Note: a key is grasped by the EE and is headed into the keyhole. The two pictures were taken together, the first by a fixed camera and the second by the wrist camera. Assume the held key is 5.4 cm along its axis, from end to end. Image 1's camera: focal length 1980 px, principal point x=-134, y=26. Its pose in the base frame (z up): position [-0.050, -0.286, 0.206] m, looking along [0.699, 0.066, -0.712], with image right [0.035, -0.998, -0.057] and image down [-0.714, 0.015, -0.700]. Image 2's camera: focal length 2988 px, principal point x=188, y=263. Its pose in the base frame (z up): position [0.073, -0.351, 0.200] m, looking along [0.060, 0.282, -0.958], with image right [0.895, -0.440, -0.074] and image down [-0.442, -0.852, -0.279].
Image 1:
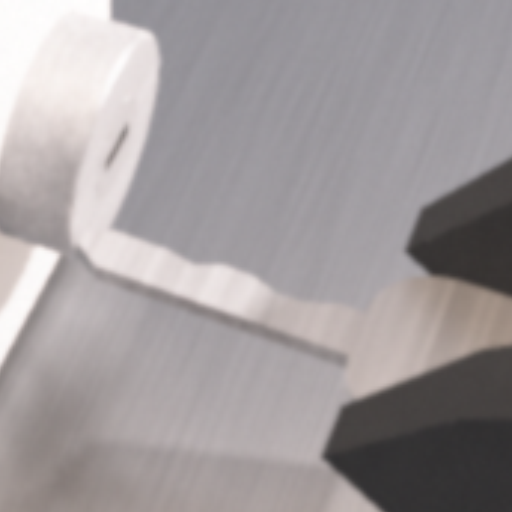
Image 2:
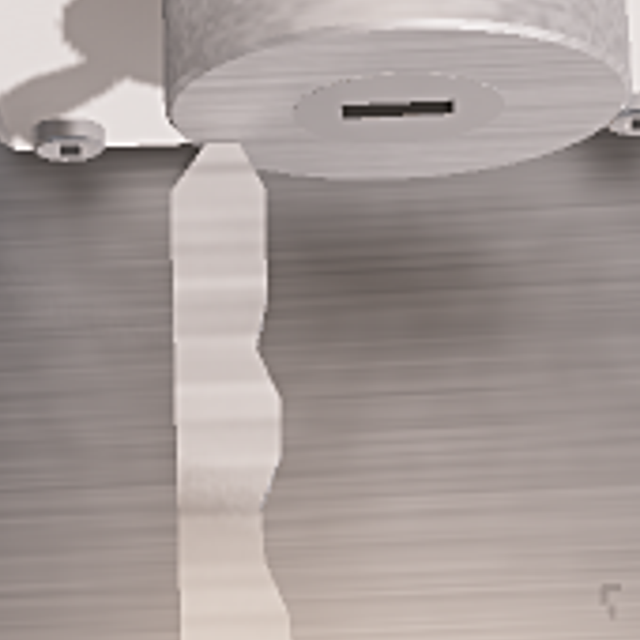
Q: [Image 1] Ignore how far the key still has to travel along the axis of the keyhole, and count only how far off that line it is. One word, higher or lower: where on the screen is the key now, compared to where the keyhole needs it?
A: lower

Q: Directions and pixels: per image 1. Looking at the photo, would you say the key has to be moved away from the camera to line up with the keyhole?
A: Yes

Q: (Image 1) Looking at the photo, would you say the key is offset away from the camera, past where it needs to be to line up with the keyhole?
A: No

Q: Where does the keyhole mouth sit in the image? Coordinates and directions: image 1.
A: x=116, y=147

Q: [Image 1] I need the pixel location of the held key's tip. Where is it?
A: x=80, y=243

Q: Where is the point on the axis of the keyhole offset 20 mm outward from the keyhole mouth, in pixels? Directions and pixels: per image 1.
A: x=286, y=203

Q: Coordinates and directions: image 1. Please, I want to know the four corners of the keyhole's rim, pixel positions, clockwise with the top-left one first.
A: x=127, y=120, x=126, y=134, x=105, y=174, x=105, y=160

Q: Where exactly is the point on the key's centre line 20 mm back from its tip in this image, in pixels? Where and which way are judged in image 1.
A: x=251, y=303

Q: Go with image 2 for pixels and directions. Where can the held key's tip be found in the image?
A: x=222, y=148

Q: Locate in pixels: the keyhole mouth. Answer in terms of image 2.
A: x=398, y=109

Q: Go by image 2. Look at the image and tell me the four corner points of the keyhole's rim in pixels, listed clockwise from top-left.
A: x=341, y=104, x=454, y=99, x=454, y=113, x=342, y=118

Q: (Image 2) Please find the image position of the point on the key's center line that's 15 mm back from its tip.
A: x=229, y=391

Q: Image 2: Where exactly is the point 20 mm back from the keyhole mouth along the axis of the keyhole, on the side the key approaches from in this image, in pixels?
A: x=413, y=445

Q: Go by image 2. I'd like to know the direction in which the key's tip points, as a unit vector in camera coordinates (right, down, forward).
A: [-0.02, -0.96, 0.28]

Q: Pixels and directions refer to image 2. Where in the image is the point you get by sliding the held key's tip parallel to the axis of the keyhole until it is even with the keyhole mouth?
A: x=222, y=146

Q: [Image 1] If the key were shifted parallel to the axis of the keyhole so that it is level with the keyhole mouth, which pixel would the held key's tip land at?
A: x=79, y=243
